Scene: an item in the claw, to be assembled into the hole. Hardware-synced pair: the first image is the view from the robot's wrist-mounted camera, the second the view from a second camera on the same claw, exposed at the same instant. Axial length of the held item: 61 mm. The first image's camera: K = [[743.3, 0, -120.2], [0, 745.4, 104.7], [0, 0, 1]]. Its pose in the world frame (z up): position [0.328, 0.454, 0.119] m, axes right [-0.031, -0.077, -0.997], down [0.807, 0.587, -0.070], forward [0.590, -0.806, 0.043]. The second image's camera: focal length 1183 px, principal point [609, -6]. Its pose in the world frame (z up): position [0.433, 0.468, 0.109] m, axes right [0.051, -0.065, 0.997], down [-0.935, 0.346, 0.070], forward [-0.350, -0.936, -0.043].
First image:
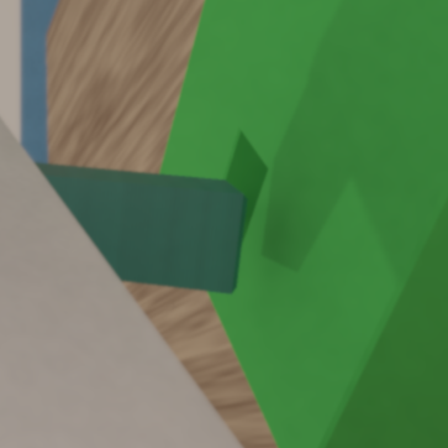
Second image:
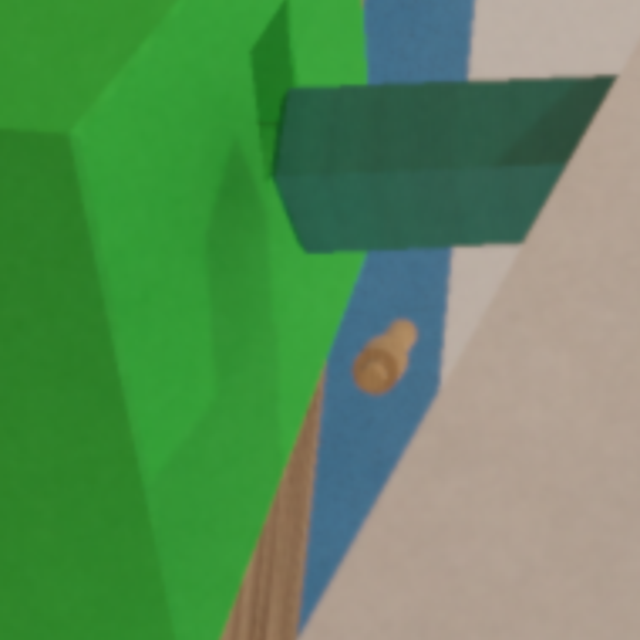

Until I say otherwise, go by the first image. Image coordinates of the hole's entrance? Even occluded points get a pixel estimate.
[238, 192]
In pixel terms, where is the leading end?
[234, 235]
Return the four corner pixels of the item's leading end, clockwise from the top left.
[231, 186], [247, 199], [236, 287], [221, 269]
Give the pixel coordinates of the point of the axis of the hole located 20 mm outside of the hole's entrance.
[76, 180]
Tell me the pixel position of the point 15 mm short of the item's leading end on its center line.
[96, 221]
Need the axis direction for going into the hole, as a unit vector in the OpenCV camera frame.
[1.00, 0.07, -0.04]
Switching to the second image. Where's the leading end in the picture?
[289, 173]
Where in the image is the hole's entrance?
[277, 91]
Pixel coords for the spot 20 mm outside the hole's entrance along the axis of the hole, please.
[521, 109]
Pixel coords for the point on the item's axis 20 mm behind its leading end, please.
[558, 161]
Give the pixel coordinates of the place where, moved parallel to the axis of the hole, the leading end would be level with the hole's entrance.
[237, 168]
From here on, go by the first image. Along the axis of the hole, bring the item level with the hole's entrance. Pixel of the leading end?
[270, 238]
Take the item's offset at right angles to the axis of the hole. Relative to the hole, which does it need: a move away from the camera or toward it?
away
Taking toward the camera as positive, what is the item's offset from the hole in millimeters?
8.4 mm
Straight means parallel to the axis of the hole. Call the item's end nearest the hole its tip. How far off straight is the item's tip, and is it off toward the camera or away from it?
8°, toward the camera
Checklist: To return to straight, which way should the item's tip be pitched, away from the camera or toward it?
The tip should be pitched 8° away from the camera.
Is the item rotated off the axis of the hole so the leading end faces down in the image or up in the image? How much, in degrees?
Down, 1 degree
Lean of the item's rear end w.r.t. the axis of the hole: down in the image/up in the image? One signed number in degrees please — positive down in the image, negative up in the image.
-1
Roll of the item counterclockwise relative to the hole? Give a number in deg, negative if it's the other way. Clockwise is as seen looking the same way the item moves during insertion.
21
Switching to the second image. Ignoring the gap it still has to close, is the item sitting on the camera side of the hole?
Yes
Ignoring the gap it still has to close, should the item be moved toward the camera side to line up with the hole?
No
